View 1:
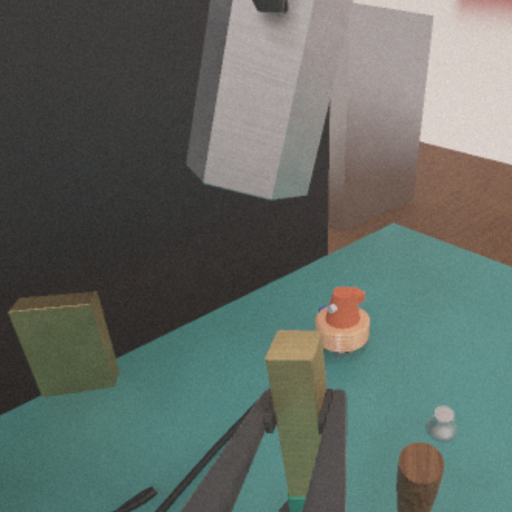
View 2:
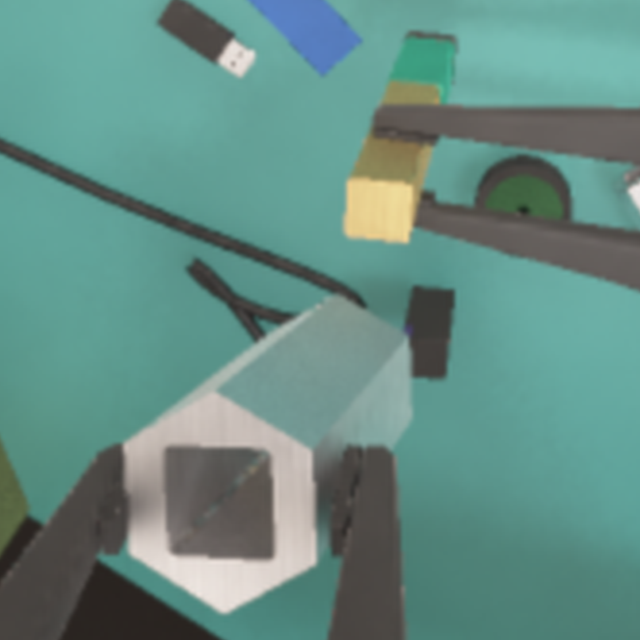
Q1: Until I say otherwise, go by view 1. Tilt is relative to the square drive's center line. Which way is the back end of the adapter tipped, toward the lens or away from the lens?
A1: Away from the lens
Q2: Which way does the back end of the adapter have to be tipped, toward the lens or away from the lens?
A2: Toward the lens
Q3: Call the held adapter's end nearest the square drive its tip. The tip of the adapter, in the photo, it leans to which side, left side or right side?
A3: left
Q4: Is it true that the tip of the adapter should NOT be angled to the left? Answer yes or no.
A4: yes
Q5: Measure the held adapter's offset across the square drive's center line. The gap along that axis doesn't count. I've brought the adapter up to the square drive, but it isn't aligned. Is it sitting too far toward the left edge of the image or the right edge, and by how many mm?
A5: The left edge, 5 mm
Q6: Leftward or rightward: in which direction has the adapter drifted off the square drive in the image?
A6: Leftward
